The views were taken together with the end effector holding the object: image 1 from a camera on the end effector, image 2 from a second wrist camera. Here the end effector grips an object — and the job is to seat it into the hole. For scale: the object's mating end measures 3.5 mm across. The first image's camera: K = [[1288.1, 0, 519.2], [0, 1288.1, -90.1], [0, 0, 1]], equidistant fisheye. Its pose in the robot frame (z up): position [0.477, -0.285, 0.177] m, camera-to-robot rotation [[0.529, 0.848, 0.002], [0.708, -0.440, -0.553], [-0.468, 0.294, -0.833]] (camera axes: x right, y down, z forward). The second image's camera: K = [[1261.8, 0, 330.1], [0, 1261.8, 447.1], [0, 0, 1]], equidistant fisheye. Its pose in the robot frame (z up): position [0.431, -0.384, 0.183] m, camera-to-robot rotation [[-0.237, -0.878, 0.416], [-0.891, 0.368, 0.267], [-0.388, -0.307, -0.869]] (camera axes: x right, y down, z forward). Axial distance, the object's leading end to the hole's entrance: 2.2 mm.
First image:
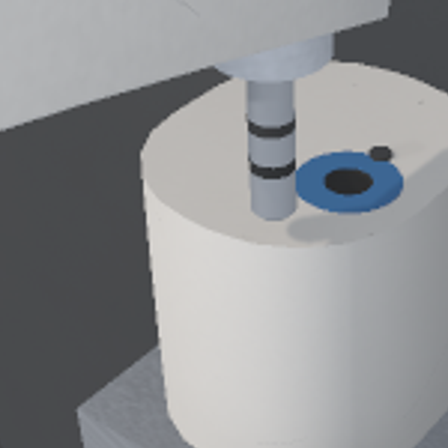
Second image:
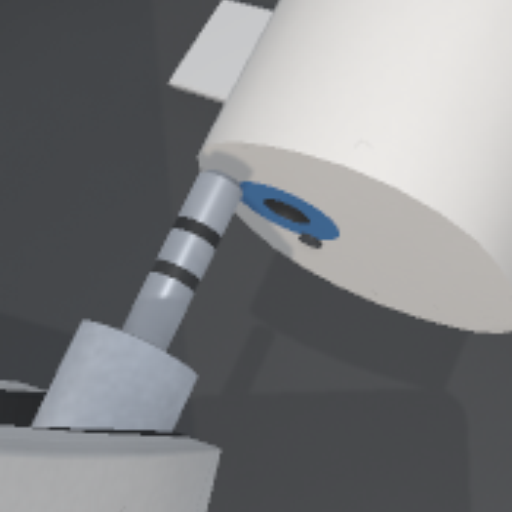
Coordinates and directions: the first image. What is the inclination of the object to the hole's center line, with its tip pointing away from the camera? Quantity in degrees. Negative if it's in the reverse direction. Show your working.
If it were straight, the object would be seen about 55° from end-on
It's seen about 55° from end-on
Its tail end leans 55 - 55 = 0°
Answer: 0
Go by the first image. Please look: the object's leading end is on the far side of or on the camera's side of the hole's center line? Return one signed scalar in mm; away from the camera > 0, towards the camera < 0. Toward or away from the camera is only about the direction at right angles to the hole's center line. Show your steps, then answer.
The first image: tip at [274, 212], hole at [348, 181]
The second image: tip at [224, 178], hole at [286, 211]
Let g be the gap along the axis, d the offset away from the first image's camera, and s the offset to the right in the first image
s ≈ -5.9 mm
In the first image it looks -2.4 mm out along the axis: 0.83 g + 0.56 d + 0.02 s = -2.4
In the second image it looks -5.2 mm across the axis (right is positive): 0.95 d - 0.32 s = -5.2
Solving: g = 2.3 mm, d = -7.5 mm
Answer: -7.5
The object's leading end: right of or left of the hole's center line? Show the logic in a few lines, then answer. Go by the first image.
Tip at [274, 212], hole at [348, 181]
Gap along the axis ≈ 2.2 mm
Pushed straight in, it lands at [274, 234]
Its miss has a component of 74.2 px left
Scale that way ≈ 12.54 px/mm
Offset = 74.2 / 12.54 = 5.9 mm
Answer: Left
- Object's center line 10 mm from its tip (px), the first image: [270, 99]
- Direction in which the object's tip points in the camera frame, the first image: [-0.07, 0.93, 0.37]
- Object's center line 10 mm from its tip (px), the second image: [163, 299]
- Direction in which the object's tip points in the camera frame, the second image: [0.41, -0.90, 0.14]
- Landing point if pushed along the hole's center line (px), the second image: [236, 152]
